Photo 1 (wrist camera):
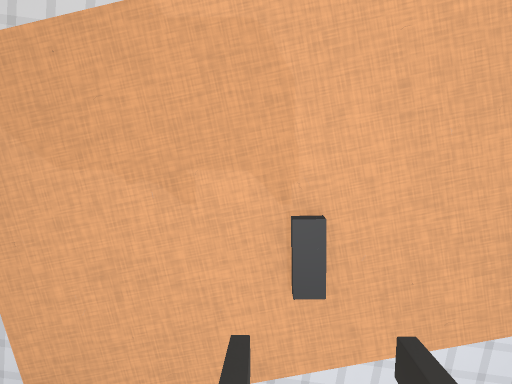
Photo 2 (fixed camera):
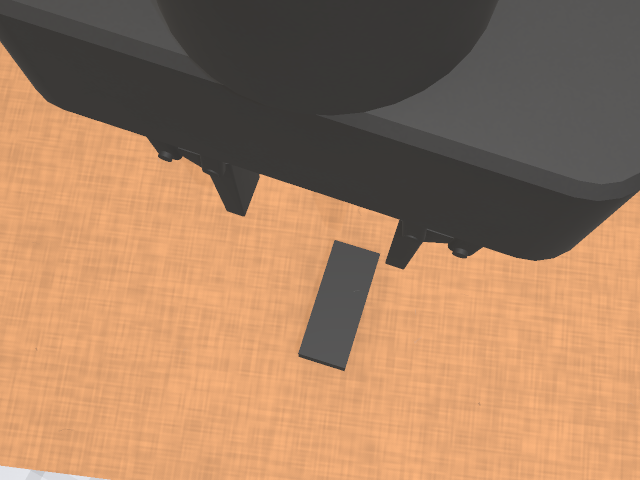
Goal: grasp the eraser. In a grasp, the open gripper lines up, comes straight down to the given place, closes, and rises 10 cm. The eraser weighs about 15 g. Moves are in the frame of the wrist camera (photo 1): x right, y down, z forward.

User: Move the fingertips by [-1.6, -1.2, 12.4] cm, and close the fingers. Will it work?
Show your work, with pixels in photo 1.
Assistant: Open fingertips: [231, 256] and [303, 257]
Their height above the table: 0.7 cm
Way in: a finger hits the eraser at [305, 248].
Answer: No.

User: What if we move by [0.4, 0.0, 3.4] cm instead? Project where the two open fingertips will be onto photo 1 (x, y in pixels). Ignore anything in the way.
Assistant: [260, 320] and [374, 321]

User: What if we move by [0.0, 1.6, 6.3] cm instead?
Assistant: [252, 328] and [348, 329]

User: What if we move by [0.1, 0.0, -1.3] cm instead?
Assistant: [253, 375] and [416, 377]

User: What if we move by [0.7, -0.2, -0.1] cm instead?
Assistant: [268, 350] and [414, 351]

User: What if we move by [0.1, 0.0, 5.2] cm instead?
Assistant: [254, 307] and [356, 308]

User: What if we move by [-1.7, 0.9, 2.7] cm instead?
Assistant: [213, 345] and [332, 346]
